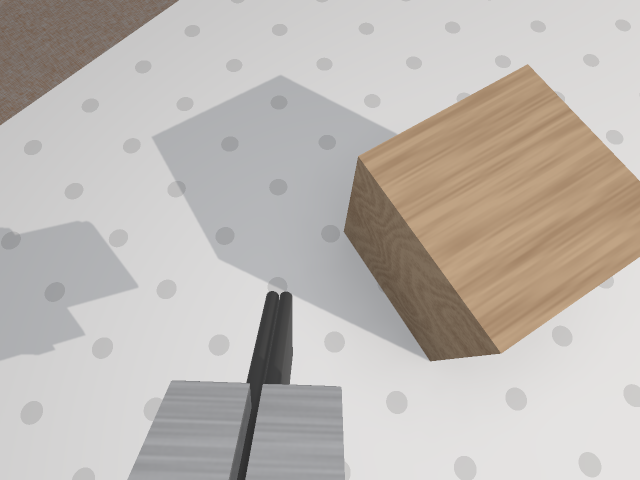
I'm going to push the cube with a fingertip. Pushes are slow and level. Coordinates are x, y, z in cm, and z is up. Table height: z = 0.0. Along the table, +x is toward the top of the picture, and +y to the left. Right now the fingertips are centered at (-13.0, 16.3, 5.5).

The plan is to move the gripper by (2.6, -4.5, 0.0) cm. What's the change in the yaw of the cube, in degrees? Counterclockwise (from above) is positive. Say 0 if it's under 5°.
0

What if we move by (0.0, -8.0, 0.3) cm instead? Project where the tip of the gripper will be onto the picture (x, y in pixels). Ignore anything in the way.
(589, 326)
